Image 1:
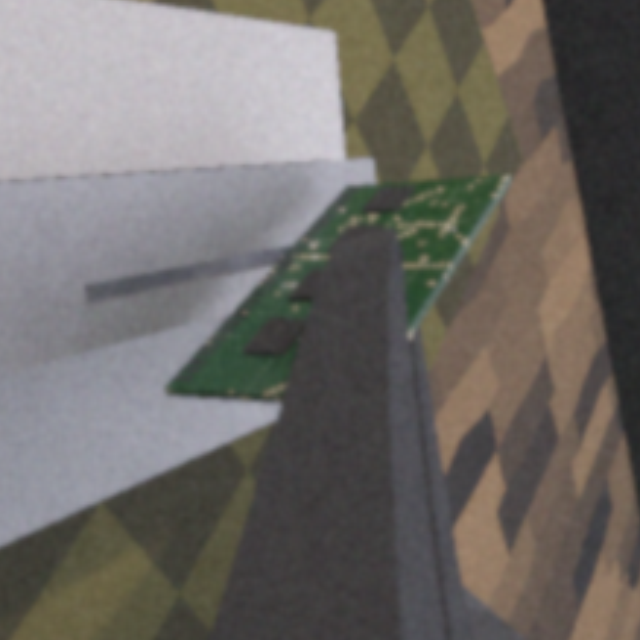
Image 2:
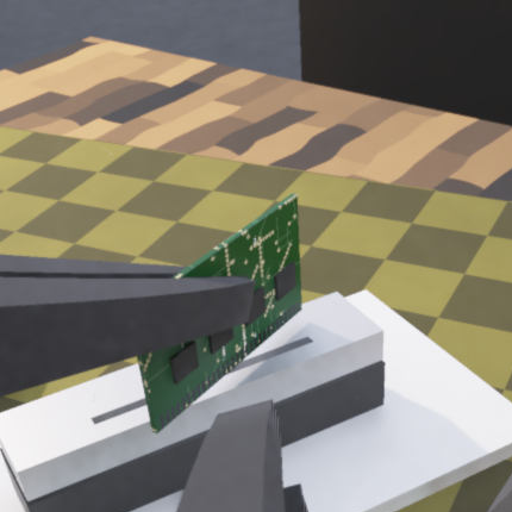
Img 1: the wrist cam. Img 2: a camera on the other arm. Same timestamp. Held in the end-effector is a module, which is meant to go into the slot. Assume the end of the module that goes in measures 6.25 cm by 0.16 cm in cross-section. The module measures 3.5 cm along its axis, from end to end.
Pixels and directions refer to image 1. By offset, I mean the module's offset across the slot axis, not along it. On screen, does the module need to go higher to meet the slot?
Yes

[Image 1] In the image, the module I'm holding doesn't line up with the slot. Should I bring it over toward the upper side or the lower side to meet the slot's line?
upper

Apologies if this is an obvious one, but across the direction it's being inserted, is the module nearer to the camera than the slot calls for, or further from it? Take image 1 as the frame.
further

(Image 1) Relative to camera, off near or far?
Far

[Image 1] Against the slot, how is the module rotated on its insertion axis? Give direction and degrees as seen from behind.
Anticlockwise 25.5°

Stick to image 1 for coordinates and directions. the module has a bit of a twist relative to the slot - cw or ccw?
ccw

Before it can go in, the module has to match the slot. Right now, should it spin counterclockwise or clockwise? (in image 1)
clockwise
